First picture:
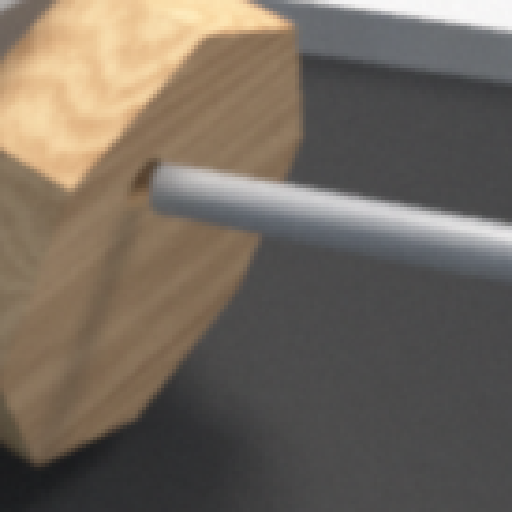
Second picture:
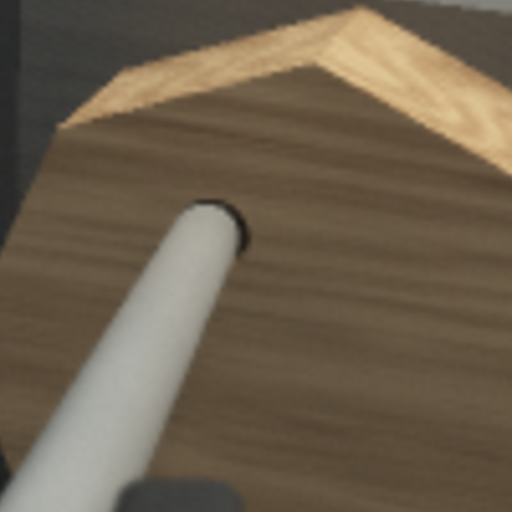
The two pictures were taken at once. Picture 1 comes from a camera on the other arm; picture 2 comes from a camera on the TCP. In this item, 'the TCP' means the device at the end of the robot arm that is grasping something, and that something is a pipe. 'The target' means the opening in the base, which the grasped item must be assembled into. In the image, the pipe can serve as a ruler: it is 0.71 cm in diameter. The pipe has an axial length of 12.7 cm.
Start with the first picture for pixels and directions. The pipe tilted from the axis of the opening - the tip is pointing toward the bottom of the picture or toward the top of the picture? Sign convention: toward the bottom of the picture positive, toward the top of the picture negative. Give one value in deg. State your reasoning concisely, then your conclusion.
Tip at (160, 188)
30 mm back along its center line: (365, 227)
If it were straight, that would be at (340, 294)
The difference has a component of 70.4 px toward the top of the picture
At about 7.63 px/mm, that's 70.4 / 7.63 = 9.2 mm
Its tail end leans asin(9.2 / 30) = 18° that way, so its tip points toward the bottom of the picture
So: 18
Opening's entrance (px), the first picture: (144, 184)
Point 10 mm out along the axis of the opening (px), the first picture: (201, 217)
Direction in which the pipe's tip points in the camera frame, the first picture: [-0.86, -0.16, 0.48]
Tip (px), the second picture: (205, 237)
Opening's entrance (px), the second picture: (213, 234)
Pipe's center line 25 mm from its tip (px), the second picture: (183, 280)
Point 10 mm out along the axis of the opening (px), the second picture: (184, 270)
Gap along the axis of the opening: 2.8 mm
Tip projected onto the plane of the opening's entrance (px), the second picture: (213, 227)
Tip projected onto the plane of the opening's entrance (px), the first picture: (144, 179)
